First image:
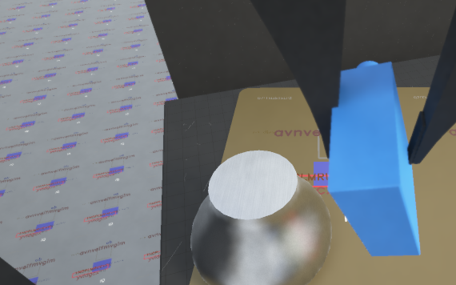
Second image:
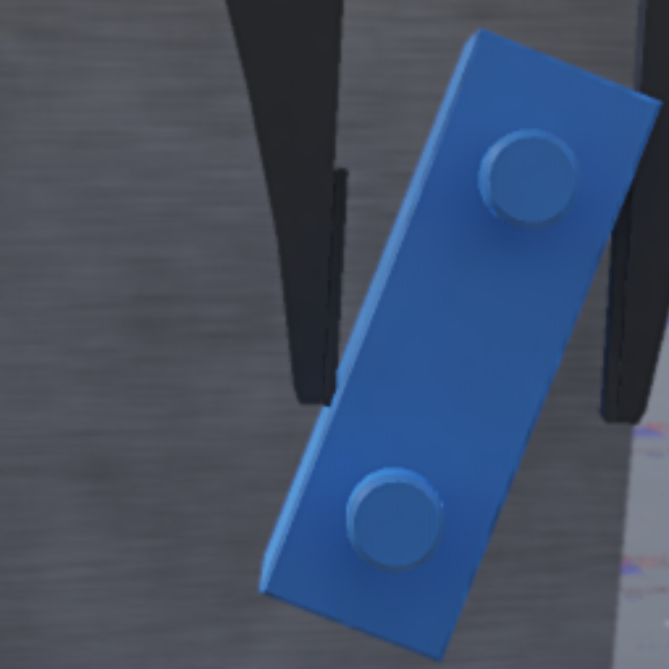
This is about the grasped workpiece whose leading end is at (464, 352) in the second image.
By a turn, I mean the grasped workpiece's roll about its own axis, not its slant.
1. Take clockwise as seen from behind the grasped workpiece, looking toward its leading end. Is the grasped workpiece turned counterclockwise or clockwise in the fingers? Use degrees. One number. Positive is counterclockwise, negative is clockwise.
18
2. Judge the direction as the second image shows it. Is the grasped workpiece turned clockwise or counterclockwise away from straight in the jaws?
Clockwise
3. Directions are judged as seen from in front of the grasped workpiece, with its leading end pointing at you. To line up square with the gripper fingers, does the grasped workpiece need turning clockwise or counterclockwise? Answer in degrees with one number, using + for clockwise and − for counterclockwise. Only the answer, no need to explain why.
-18
